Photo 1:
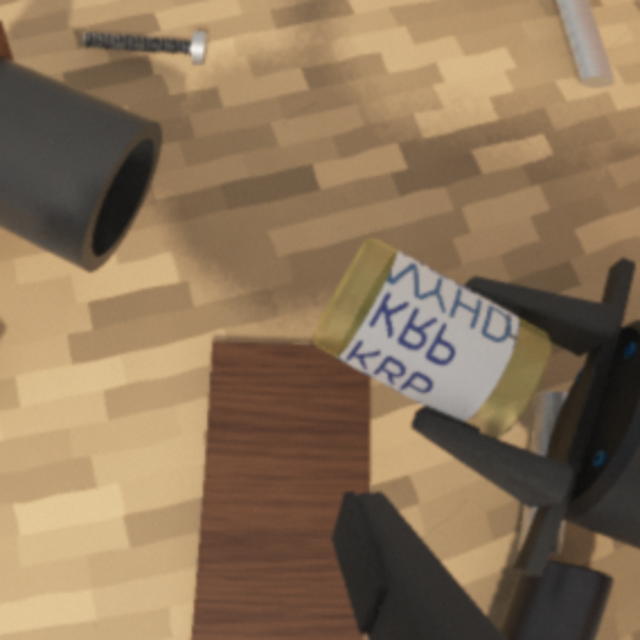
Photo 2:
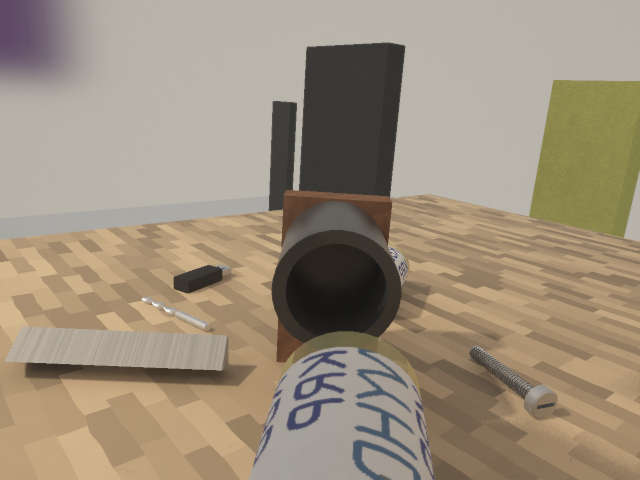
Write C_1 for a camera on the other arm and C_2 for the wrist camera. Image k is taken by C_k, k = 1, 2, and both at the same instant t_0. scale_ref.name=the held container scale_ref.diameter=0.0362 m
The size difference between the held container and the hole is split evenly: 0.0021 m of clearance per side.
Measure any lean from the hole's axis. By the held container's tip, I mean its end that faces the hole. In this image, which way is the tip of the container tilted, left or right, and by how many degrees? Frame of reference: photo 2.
Right, 4.6 degrees
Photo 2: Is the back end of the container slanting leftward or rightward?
It slants leftward.
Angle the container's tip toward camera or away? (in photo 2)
away
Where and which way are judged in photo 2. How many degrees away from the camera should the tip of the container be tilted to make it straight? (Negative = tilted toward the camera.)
1.7°
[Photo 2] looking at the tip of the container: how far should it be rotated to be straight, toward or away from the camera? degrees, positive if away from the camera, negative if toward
+1.7°
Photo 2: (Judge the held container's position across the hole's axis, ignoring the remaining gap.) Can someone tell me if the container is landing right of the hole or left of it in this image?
It's landing right of it.
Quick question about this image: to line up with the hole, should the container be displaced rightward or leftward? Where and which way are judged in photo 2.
It should be displaced leftward.
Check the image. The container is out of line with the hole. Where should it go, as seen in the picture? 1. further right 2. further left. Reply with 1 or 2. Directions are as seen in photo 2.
2
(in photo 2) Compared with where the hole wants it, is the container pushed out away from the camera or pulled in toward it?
Pulled in
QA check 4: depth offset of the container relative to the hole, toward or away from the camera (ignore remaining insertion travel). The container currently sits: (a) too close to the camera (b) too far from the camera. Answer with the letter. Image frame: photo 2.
a
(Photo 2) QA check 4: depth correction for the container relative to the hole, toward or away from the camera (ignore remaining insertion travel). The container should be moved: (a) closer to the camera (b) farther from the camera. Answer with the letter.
b
